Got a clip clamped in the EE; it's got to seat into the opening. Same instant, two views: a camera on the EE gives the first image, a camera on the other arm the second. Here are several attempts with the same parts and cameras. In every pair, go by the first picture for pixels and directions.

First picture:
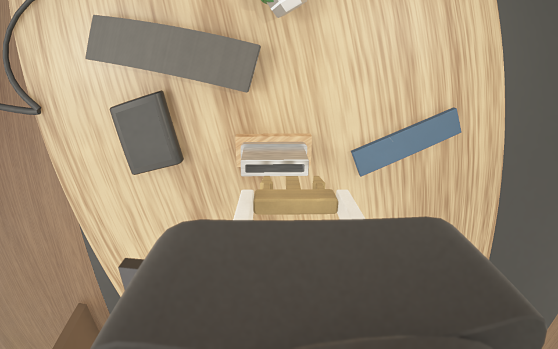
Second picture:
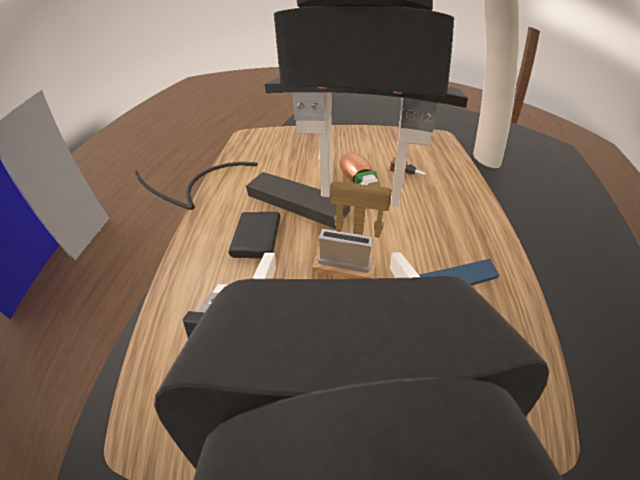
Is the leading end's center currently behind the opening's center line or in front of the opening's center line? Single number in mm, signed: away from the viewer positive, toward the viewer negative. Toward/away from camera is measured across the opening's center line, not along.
4.0
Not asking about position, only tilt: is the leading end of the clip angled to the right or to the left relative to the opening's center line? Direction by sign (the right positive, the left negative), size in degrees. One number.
1
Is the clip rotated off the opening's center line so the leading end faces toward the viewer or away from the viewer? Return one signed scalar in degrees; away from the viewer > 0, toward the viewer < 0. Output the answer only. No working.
5
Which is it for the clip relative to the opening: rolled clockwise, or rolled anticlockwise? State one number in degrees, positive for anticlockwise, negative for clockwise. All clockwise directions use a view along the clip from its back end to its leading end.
0
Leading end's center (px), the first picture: (291, 179)
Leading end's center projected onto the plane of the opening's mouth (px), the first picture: (290, 172)
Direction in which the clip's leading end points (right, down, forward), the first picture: [-0.01, -0.31, 0.95]
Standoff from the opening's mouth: 10.6 mm

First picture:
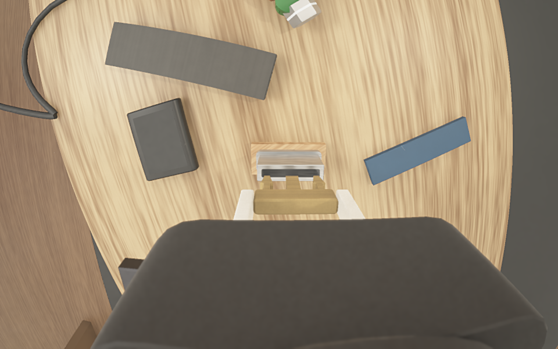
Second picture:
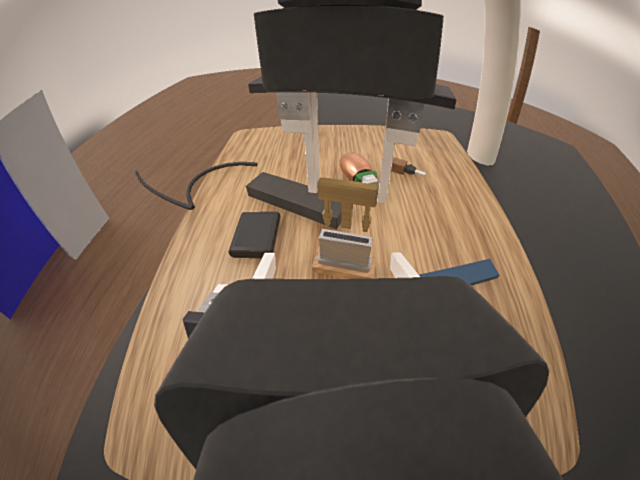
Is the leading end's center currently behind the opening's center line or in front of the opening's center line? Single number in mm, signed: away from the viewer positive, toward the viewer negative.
0.0
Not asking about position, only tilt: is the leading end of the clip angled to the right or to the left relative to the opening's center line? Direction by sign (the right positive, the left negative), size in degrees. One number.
0
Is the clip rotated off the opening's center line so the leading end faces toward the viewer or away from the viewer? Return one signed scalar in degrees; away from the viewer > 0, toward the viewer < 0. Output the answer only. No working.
0
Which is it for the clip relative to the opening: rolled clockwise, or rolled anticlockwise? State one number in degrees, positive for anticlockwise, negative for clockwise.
0
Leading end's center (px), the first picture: (291, 179)
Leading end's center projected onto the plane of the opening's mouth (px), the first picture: (290, 173)
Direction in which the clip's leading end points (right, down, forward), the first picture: [-0.01, -0.31, 0.95]
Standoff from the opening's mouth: 11.8 mm
